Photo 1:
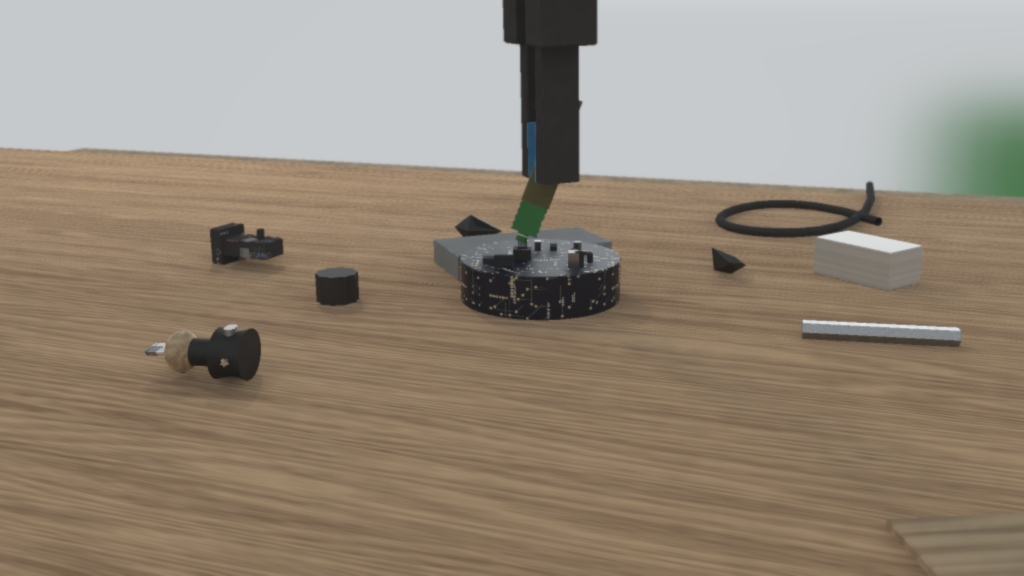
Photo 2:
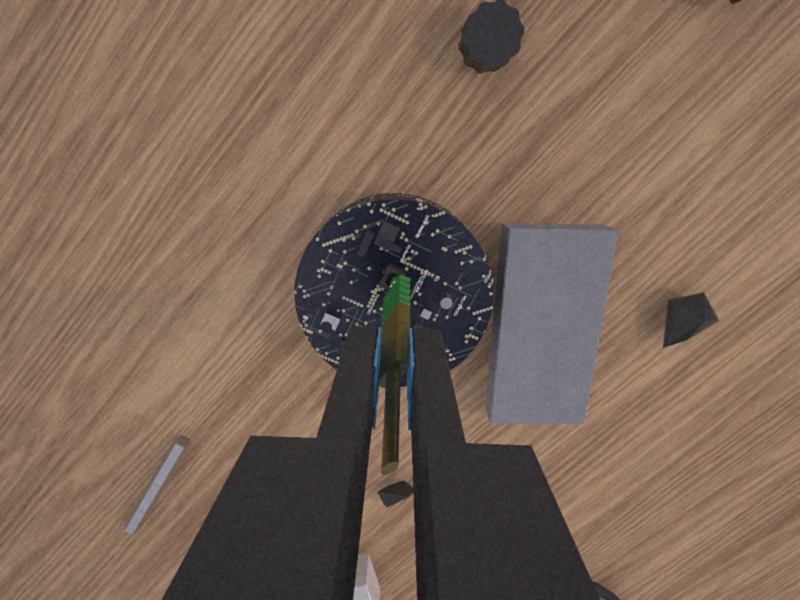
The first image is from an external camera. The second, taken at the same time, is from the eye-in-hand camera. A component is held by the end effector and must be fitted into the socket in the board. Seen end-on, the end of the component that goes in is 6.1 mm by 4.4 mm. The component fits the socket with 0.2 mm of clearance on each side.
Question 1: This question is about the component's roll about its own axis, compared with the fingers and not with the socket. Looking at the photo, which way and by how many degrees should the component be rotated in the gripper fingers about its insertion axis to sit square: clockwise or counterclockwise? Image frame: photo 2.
counterclockwise, 26°
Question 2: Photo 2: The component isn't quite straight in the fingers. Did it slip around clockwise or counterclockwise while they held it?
It slipped around clockwise, 26 degrees.
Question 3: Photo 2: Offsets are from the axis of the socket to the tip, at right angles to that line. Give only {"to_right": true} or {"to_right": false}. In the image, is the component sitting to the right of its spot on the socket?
{"to_right": true}
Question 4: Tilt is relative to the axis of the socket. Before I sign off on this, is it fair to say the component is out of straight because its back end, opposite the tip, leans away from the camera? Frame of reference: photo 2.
Yes
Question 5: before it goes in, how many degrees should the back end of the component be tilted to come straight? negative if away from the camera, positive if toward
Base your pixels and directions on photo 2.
+22°
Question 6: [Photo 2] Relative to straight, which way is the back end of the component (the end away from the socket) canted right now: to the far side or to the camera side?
Far side
